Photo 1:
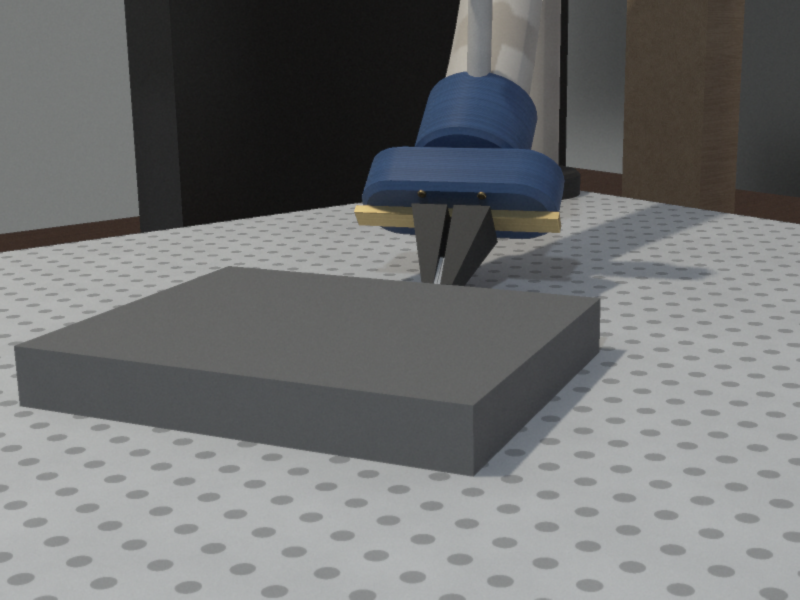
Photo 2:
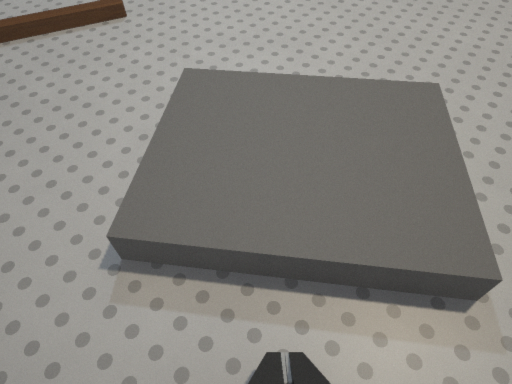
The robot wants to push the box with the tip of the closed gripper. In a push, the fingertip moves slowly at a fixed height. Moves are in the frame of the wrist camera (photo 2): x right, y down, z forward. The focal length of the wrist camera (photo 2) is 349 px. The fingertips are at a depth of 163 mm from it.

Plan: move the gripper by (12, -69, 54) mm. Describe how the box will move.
It slides along with almost no turn.

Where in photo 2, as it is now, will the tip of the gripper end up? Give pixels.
(296, 209)

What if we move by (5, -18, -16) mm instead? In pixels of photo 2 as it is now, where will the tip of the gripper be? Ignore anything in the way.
(298, 338)

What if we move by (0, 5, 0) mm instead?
(284, 372)

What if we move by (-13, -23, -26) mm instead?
(256, 335)

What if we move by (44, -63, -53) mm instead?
(438, 244)
